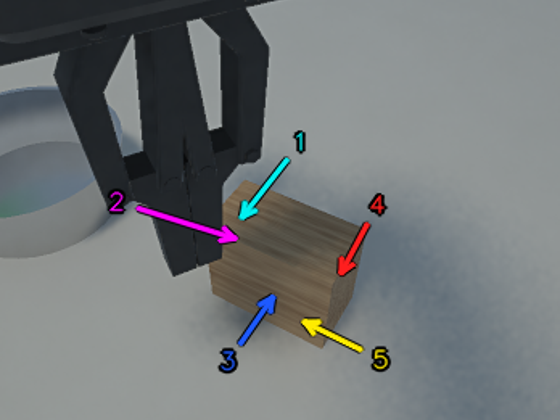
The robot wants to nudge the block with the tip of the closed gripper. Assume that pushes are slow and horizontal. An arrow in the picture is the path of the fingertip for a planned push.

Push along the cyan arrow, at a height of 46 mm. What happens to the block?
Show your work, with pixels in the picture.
The push goes from (286, 160) to (242, 216).
In the picture, it goes mostly down.
The center of mass is at (283, 264). Projected to the push's height, it's at (284, 242).
The push's line passes left of the center of mass.
Pushing down, left of the center of mass, turns it counterclockwise.
Answer: It slides, and turns counterclockwise by about 30° (seen from above).
